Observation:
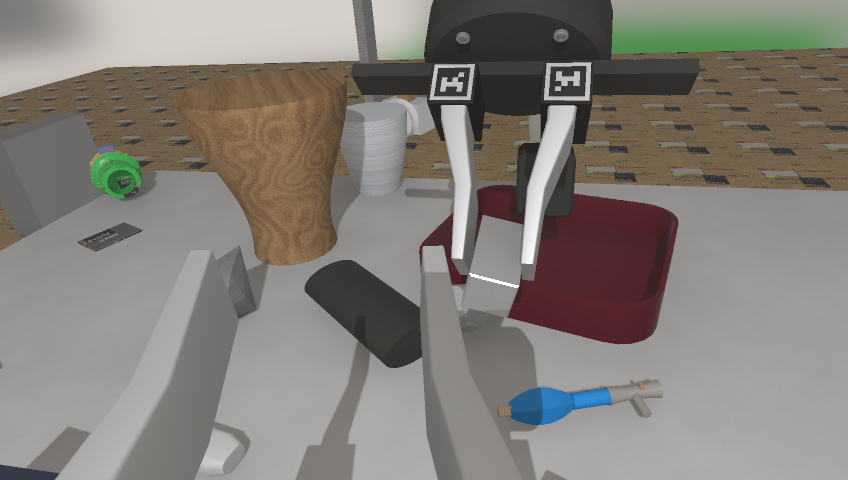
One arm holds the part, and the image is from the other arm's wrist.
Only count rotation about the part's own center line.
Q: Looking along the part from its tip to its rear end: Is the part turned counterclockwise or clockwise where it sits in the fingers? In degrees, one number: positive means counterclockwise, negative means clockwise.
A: -14
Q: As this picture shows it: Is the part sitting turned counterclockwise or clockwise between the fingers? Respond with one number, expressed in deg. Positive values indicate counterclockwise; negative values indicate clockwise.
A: -14
